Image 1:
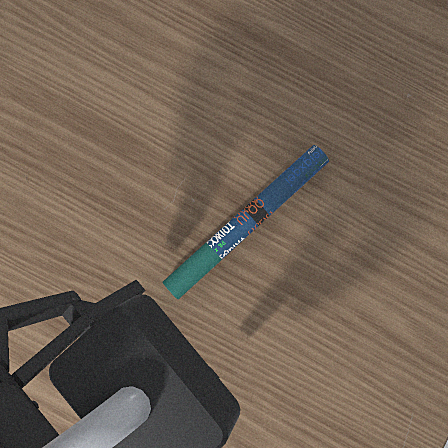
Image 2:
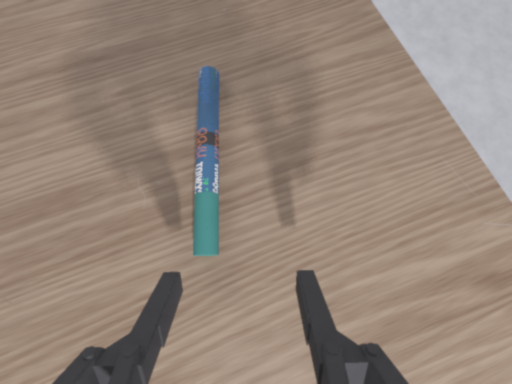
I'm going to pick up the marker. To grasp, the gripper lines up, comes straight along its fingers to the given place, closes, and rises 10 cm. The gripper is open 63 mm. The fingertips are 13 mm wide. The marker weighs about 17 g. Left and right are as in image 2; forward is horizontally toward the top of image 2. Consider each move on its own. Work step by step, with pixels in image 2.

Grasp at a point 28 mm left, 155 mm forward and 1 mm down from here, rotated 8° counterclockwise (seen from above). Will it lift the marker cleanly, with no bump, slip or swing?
Open fingertips: (161, 61) and (247, 50)
Their height above the table: 26 mm
Way in: clear.
Between the pads: nothing. They close 7 mm short of it.
Answer: No.

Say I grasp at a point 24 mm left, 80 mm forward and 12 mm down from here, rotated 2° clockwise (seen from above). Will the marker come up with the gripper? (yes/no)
Open fingertips: (160, 156) and (252, 157)
Their height above the table: 14 mm
Way in: clear.
The fingers overlap it by 8 mm from their tips.
Width at the pads: 14 mm
Once gripped, the pads press on it about 15° from head-on.
Weight: about 17 g
Center of mass: (207, 154)
The pads can hold that.
Answer: yes

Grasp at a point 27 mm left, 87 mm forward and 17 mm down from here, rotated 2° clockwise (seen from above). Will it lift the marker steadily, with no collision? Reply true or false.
Open fingertips: (160, 150) and (248, 151)
Their height above the table: 9 mm
Way in: clear.
The fingers overlap it by 15 mm from their tips.
Width at the pads: 15 mm
Once gripped, the pads press on it head-on.
Weight: about 17 g
Center of mass: (207, 154)
The pads can hold that.
Answer: true

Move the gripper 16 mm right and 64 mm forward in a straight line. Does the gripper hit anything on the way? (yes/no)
Path of the gripper's tip: (238, 280) to (266, 171)
Height above the table: 26 mm to 26 mm
Nothing is in the way.
Answer: no

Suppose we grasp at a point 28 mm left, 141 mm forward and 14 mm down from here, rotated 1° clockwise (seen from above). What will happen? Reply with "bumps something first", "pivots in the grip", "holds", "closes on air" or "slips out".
Open fingertips: (166, 84) and (248, 85)
Their height above the table: 12 mm
Way in: clear.
The fingers overlap it by 11 mm from their tips.
Width at the pads: 15 mm
Once gripped, the pads press on it about 5° from head-on.
Weight: about 17 g
Center of mass: (207, 154)
The pads can hold that.
Answer: holds

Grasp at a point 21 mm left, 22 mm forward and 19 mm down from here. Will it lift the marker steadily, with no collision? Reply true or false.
Open fingertips: (160, 244) and (257, 242)
Their height above the table: 7 mm
Way in: clear.
The fingers overlap it by 12 mm from their tips.
Width at the pads: 16 mm
Once gripped, the pads press on it head-on.
Weight: about 17 g
Center of mass: (207, 154)
The pads can hold that.
Answer: true
